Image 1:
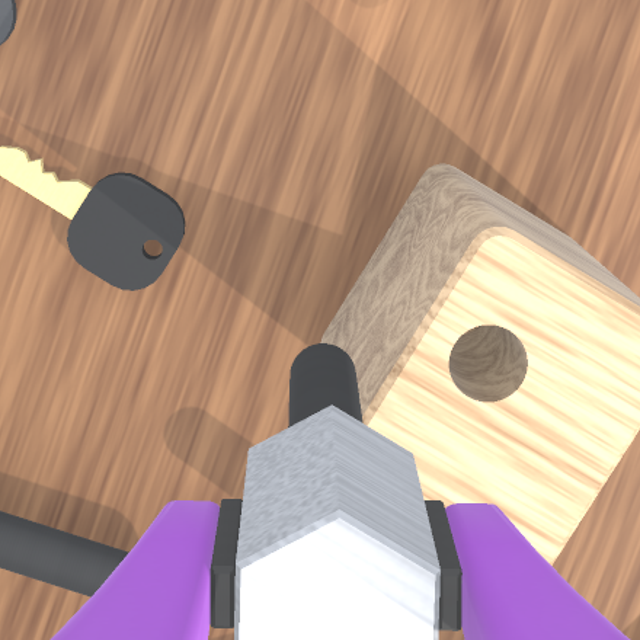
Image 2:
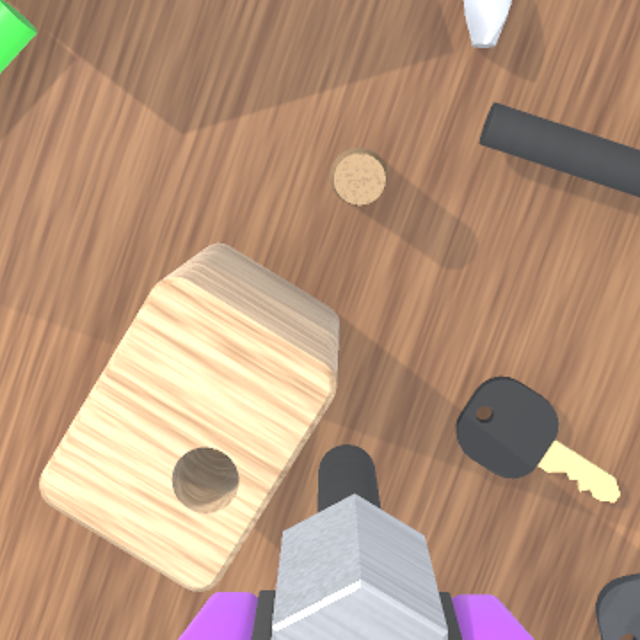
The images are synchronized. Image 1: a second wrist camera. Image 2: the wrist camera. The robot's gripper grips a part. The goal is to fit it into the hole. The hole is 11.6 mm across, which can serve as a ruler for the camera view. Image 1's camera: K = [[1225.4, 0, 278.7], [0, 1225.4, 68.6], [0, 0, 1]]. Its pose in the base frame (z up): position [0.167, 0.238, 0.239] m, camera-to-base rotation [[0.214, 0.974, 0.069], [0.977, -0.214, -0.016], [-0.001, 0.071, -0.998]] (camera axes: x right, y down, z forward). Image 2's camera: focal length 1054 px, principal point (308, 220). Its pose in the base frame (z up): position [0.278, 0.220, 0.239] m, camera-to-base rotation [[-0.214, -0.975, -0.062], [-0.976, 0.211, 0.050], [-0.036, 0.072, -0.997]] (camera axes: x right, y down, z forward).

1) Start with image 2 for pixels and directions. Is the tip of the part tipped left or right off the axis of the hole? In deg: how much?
left, 1 degree

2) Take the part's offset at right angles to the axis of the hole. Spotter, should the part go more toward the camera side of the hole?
No

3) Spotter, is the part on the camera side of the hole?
Yes
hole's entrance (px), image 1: (488, 363)
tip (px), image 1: (323, 375)
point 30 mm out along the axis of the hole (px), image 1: (529, 440)
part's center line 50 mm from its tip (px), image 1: (331, 527)
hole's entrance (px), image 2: (205, 480)
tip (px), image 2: (346, 472)
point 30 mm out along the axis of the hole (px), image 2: (177, 547)
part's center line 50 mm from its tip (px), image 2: (354, 598)
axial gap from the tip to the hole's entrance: 0.2 mm
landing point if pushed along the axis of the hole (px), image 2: (346, 472)
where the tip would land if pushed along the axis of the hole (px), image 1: (323, 375)
